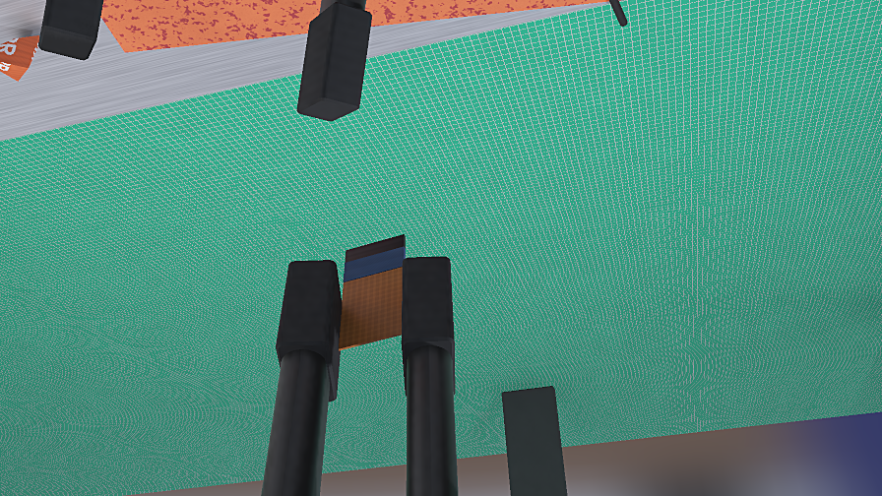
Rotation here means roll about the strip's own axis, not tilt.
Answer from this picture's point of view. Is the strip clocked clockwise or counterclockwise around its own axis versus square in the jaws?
counterclockwise
